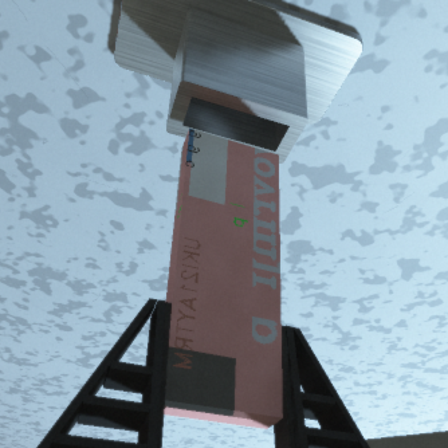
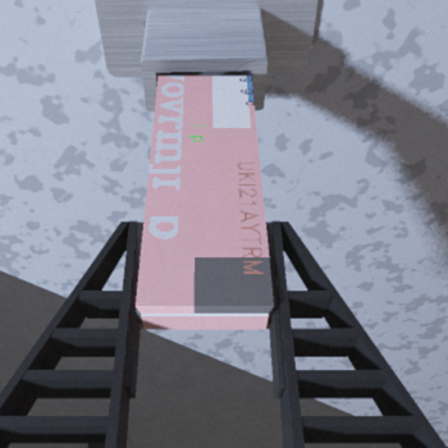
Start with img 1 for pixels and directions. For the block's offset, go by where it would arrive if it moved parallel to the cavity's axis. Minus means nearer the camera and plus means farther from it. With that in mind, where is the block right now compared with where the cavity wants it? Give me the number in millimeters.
+3 mm

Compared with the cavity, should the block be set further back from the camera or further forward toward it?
Further forward

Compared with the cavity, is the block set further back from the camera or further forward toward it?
Further back

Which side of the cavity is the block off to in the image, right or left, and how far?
Left, 1 mm
